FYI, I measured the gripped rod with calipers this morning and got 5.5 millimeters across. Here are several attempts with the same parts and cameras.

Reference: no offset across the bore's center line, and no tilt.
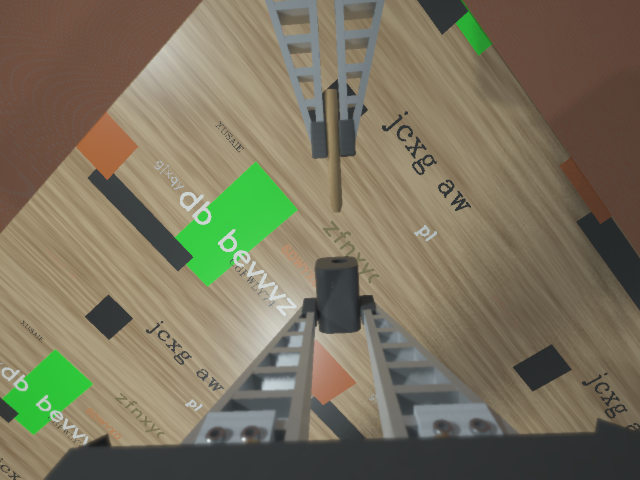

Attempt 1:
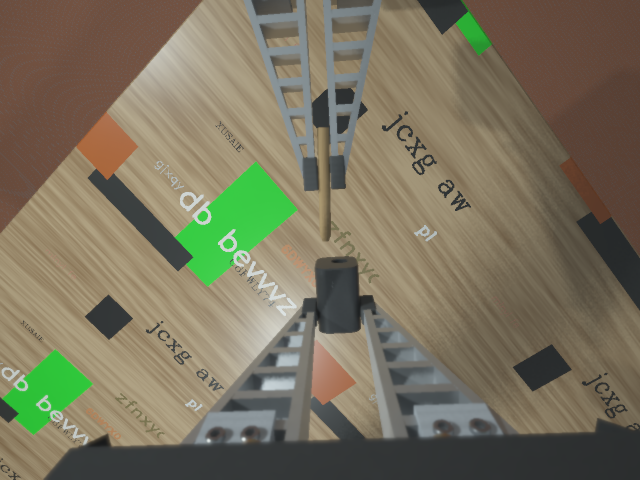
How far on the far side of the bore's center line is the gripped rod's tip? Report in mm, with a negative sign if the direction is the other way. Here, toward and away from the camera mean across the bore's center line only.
7.0
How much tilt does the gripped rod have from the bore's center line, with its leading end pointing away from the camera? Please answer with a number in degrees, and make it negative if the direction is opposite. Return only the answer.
1
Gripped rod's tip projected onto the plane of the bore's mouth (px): [326, 258]

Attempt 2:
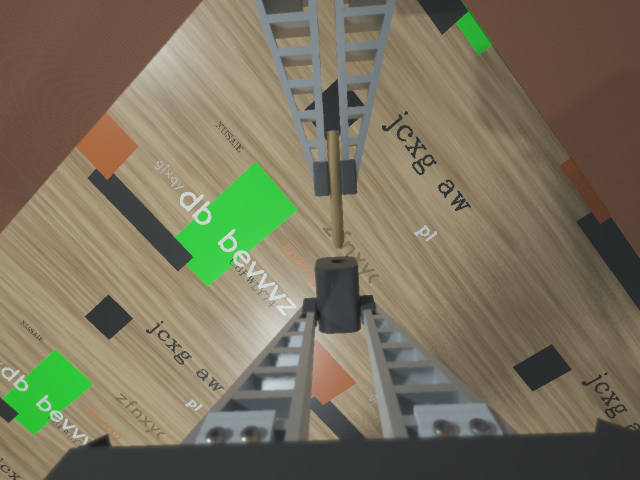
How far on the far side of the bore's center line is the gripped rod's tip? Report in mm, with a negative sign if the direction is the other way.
0.7
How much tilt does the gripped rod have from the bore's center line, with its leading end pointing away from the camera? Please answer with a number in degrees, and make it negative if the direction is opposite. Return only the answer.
0
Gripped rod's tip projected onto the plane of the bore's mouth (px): [339, 260]

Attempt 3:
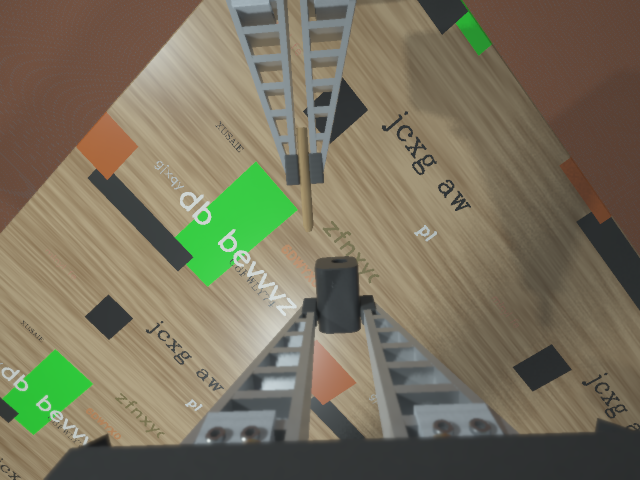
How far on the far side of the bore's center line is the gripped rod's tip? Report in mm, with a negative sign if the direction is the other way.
22.7
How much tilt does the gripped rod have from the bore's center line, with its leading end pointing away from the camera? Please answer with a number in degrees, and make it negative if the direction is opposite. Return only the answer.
0
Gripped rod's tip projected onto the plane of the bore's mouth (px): [310, 252]

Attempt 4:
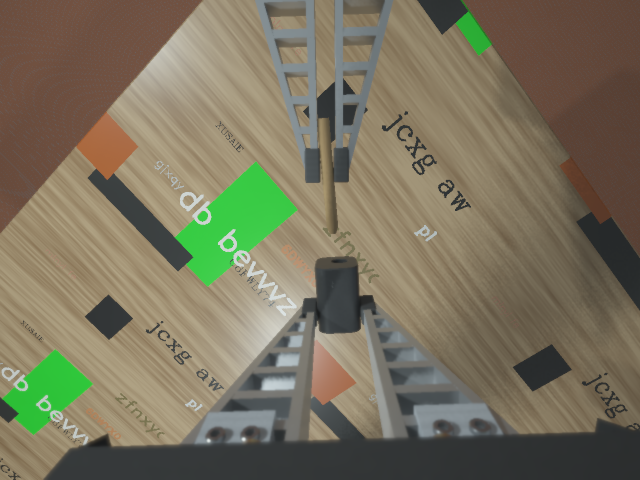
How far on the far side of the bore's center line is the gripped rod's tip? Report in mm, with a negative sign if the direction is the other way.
6.6
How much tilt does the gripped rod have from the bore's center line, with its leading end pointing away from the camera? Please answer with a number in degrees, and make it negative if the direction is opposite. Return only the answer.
7
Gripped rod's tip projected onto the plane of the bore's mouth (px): [334, 257]

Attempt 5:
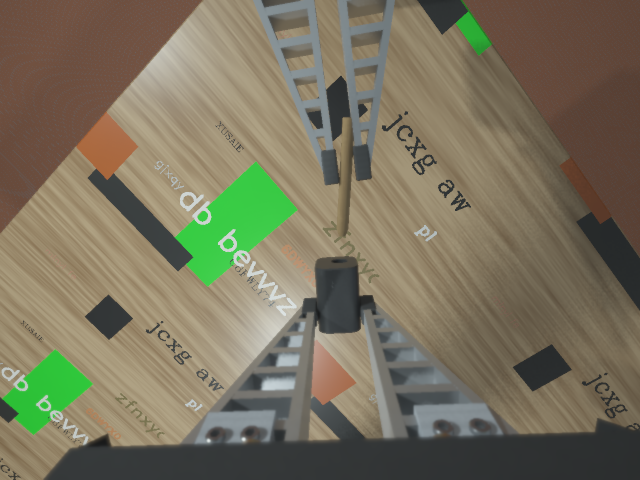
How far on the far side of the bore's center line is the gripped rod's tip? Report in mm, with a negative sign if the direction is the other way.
1.6
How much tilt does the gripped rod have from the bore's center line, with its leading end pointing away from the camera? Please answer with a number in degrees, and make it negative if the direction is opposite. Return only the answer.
0
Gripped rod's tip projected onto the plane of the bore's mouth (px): [343, 259]

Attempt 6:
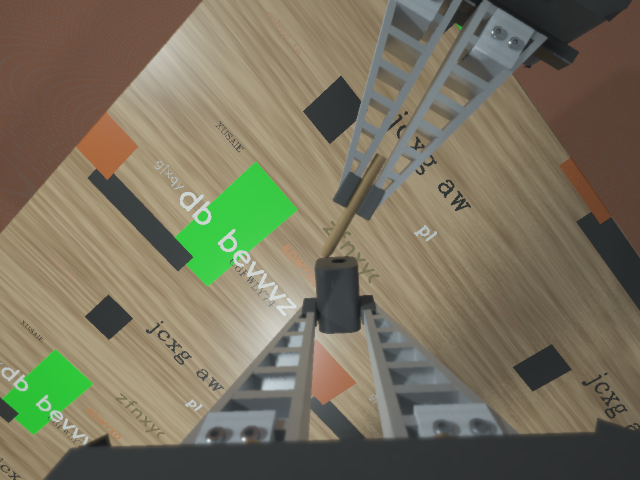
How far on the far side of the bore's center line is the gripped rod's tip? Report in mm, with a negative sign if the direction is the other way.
0.2
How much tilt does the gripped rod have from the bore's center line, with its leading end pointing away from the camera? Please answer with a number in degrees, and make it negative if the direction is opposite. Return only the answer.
-2
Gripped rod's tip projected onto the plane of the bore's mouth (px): [324, 261]

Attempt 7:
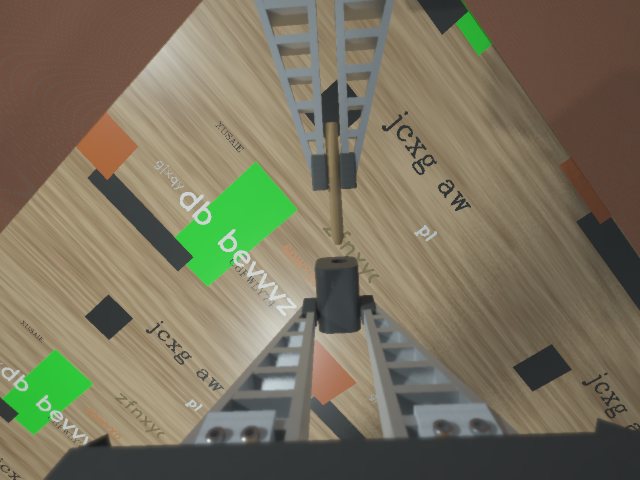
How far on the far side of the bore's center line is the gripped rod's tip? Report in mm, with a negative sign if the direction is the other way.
-4.7
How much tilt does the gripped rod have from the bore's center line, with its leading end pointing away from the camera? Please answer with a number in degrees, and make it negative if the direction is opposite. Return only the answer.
-1
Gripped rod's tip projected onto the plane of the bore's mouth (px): [339, 263]
